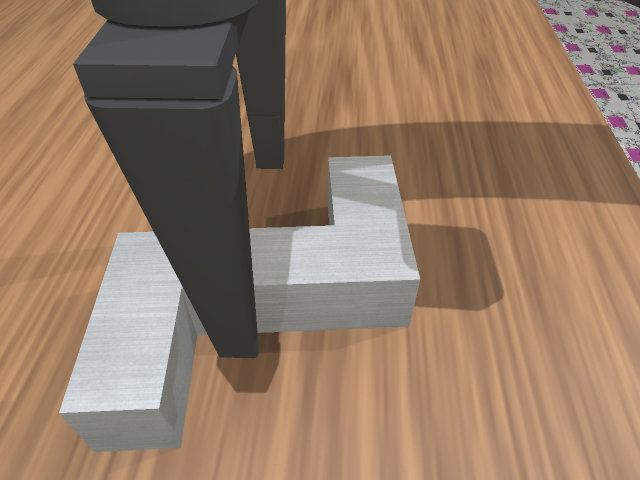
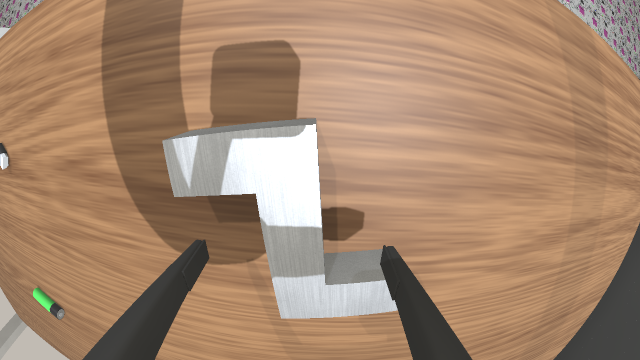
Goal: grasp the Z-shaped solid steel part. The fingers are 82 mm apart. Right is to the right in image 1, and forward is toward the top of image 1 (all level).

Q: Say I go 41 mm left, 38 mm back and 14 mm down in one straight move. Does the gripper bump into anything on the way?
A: Yes.
